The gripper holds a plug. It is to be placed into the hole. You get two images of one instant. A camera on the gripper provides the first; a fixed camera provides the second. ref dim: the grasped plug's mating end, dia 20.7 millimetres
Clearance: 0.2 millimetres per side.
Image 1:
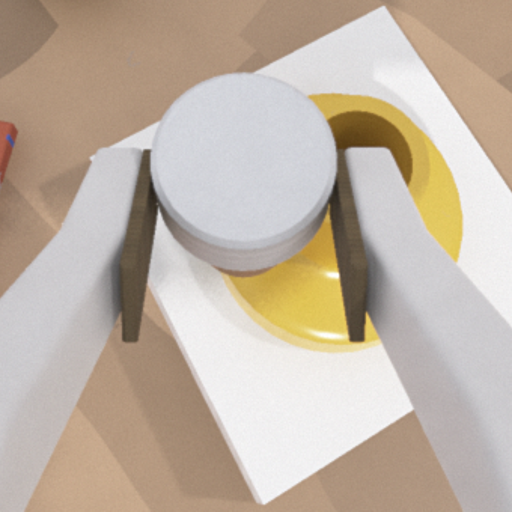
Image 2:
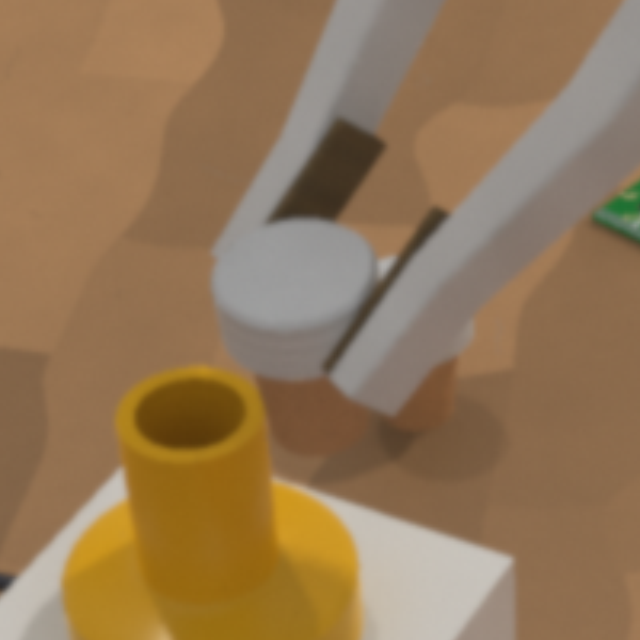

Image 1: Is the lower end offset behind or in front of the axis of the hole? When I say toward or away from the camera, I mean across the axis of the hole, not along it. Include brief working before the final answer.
Image 1: lower end at (243, 228), hole at (359, 161)
Image 2: lower end at (319, 421), hole at (190, 413)
Let g be the gap along the axis, d the offset away from image 1's camera, and s the offset to the right in image 1
s ≈ -17.5 mm
In image 1 it looks -20.2 mm out along the axis: 0.31 g + 0.94 d + 0.13 s = -20.2
In image 2 it looks -4.2 mm out along the axis: 0.77 g - 0.07 d + 0.63 s = -4.2
Solving: g = 6.9 mm, d = -21.4 mm
=> in front

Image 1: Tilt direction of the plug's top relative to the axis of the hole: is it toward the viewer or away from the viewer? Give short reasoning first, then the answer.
If it were straight, the plug would be seen about 13° from end-on
It's seen about 18° from end-on
Its top leans 18 - 13 = 5° away from the viewer, so its lower end points toward the viewer
=> away

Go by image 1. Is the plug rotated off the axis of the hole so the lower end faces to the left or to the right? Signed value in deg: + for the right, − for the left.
3

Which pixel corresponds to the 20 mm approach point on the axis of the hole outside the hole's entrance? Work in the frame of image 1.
(374, 129)

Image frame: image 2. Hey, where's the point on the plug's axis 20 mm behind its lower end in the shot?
(305, 340)

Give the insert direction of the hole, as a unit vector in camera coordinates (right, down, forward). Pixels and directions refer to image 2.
[0.00, 0.71, 0.70]

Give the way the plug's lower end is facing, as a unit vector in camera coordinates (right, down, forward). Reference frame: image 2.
[0.06, 0.66, 0.75]

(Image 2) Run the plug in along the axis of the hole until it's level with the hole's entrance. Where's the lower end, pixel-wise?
(322, 450)

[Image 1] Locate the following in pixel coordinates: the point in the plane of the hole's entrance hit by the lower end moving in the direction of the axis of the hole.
(242, 236)

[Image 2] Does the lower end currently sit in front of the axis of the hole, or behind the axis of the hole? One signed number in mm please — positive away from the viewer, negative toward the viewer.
-14.4
